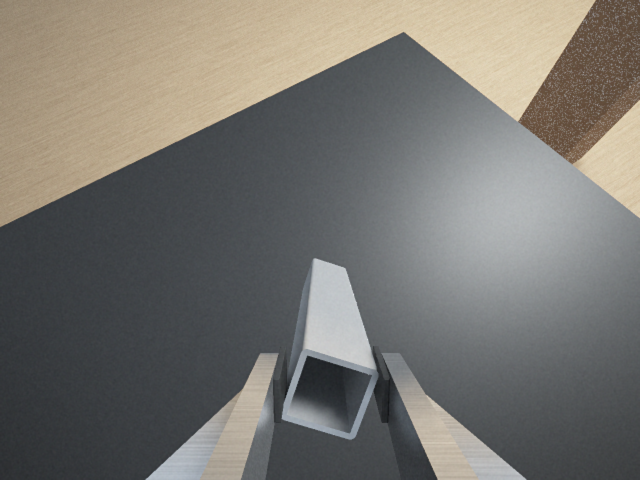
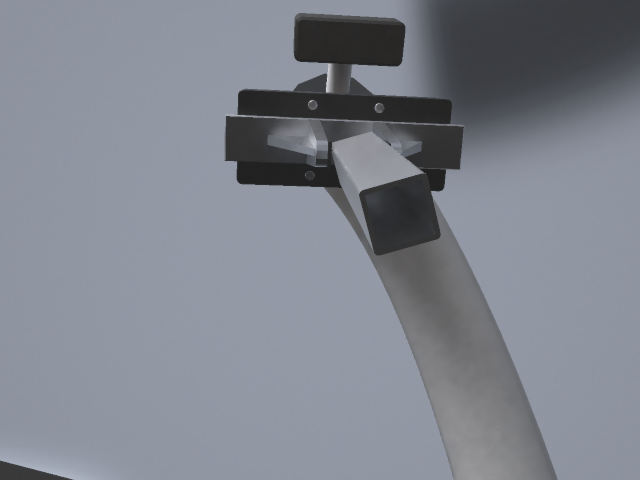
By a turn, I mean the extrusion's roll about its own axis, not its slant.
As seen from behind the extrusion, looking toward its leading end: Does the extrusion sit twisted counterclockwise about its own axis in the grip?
no
